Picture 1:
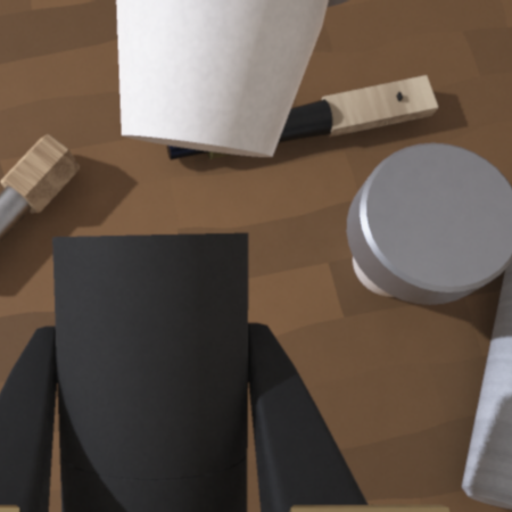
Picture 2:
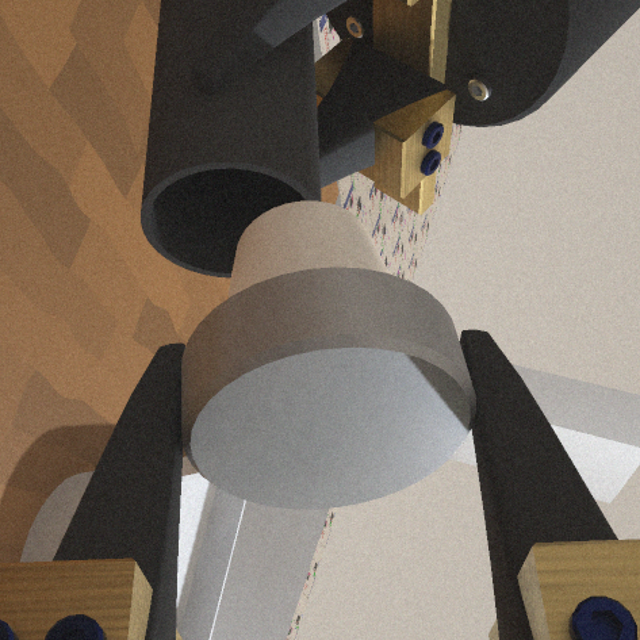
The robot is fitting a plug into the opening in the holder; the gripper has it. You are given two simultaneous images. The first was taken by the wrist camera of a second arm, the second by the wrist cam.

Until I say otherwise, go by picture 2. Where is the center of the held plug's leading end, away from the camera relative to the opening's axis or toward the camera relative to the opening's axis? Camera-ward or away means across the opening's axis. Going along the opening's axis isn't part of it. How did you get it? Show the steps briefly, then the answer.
Picture 2: leading end at (303, 253), opening at (232, 225)
Picture 1: leading end at (196, 146), opening at (149, 234)
Let g be the gap along the axis, d the offset away from picture 2's camera, and s the offset to the right in picture 2
s ≈ 11.0 mm
In picture 2 it looks 3.7 mm out along the axis: 0.78 g + 0.63 d - 0.03 s = 3.7
In picture 1 it looks 6.3 mm across the axis (right is positive): -0.99 d - 0.12 s = 6.3
Solving: g = 11.4 mm, d = -7.7 mm
Answer: toward
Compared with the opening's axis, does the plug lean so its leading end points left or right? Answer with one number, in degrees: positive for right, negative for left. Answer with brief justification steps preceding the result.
Leading end at (303, 253)
30 mm back along its center line: (328, 418)
If it were straight, that would be at (309, 440)
The difference has a component of 16.7 px right
At about 7.89 px/mm, that's 16.7 / 7.89 = 2.1 mm
Its rear end leans asin(2.1 / 30) = 4° that way, so its leading end points left
Answer: -4
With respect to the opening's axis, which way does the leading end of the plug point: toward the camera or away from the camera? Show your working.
If it were straight, the plug would be seen about 53° from end-on
It's seen about 43° from end-on
Its rear end leans 53 - 43 = 10° toward the camera, so its leading end points away from the camera
Answer: away
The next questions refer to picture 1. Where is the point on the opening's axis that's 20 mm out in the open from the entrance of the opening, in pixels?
(147, 98)
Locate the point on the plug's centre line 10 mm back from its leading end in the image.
(209, 66)
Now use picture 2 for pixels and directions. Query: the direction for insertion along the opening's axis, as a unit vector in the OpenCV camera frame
[-0.02, -0.86, 0.50]
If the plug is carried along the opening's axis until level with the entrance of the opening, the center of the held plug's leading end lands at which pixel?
(301, 194)
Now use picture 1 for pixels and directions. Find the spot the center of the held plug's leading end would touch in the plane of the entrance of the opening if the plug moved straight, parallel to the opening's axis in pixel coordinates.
(196, 233)
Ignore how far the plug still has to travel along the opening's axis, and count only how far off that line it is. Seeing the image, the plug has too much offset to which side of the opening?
The right
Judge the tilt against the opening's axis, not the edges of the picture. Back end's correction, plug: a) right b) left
b
